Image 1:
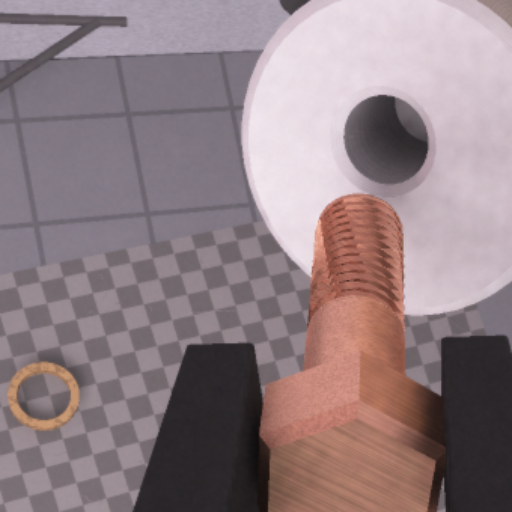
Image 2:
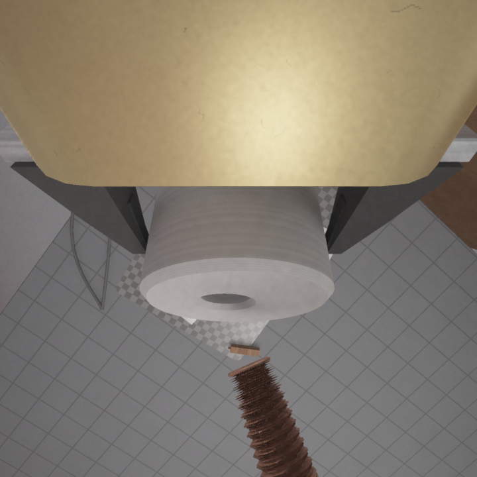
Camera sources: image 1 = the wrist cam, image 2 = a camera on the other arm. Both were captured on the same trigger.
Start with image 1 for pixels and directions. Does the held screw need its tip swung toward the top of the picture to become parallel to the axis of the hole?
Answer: no
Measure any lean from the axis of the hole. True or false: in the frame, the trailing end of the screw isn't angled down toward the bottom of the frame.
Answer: False
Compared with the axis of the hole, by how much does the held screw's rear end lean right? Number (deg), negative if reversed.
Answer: 16
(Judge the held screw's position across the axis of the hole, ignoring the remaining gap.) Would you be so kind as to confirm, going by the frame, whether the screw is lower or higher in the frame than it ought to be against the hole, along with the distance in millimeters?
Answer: Lower, 11.4 mm
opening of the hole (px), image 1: [382, 142]
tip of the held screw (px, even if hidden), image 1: [359, 230]
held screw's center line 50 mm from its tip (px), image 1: [353, 409]
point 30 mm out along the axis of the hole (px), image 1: [331, 183]
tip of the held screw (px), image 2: [248, 364]
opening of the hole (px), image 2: [225, 302]
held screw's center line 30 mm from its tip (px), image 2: [287, 473]
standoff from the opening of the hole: 18.7 mm
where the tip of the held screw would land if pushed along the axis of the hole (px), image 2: [247, 309]
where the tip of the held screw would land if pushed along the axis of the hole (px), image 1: [388, 202]
